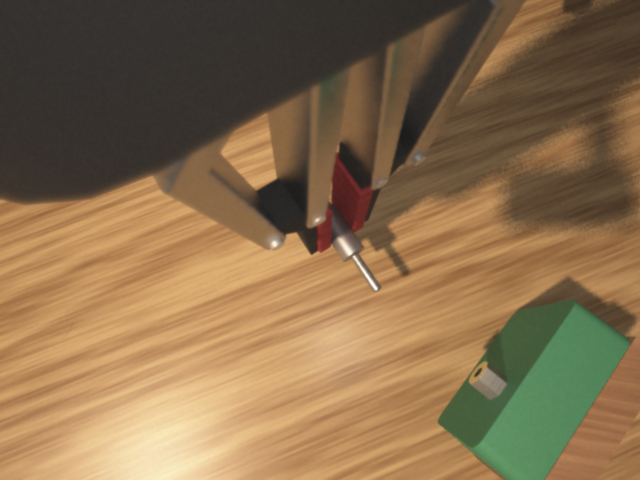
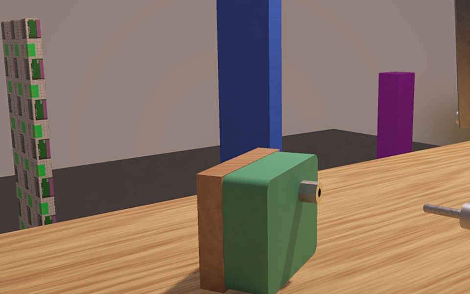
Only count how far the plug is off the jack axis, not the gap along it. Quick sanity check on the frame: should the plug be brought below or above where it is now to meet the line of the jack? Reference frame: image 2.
Above

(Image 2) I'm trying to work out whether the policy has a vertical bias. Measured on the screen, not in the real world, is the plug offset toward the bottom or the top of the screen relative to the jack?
Bottom

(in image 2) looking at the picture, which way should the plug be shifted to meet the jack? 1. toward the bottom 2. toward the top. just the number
2

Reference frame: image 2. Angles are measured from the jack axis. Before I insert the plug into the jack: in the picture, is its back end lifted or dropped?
Dropped

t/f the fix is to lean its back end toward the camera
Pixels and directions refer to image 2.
false
